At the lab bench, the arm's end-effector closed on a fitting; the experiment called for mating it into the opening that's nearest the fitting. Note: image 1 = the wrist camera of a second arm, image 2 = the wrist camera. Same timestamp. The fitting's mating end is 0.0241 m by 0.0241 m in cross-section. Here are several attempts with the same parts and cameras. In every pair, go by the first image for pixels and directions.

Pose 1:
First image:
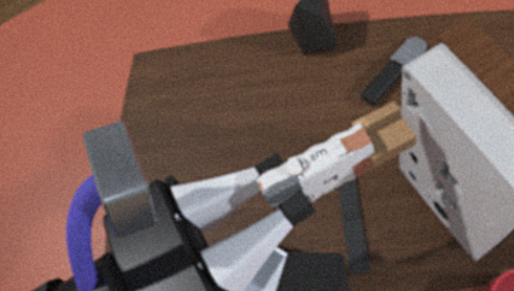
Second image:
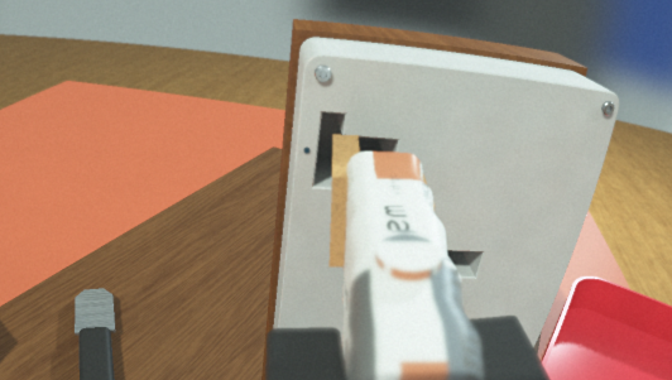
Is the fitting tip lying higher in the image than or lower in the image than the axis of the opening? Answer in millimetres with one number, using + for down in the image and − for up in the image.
3.2
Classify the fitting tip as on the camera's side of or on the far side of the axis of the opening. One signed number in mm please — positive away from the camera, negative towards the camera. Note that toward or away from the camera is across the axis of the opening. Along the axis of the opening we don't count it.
-0.7

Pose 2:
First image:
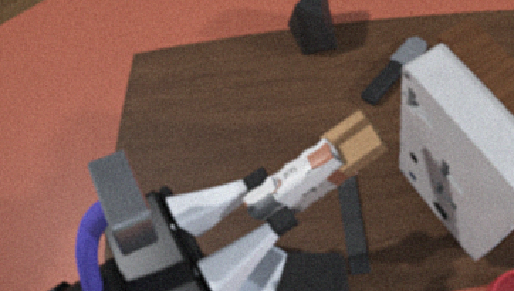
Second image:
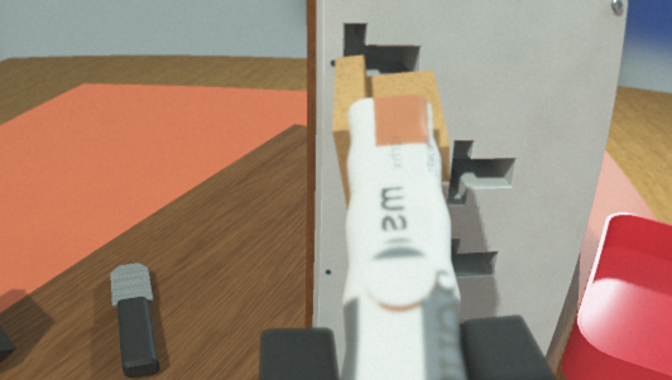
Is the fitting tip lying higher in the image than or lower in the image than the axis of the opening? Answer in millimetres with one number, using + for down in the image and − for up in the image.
-3.5
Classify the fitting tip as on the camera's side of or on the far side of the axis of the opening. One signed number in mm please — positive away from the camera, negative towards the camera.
2.2

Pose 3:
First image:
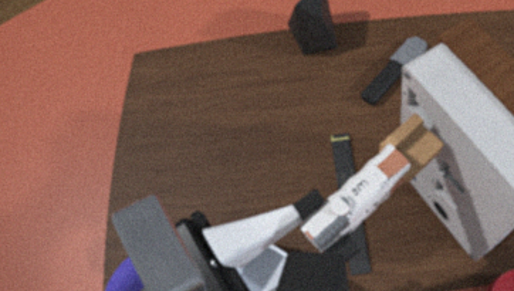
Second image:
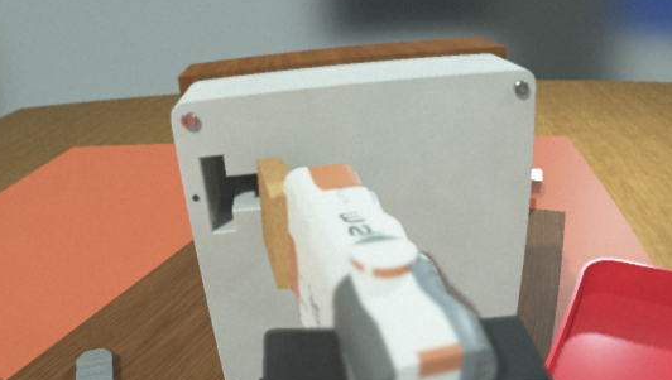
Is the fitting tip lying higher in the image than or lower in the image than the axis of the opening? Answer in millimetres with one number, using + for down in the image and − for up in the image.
14.9
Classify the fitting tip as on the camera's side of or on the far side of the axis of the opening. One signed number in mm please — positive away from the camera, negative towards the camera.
-6.2
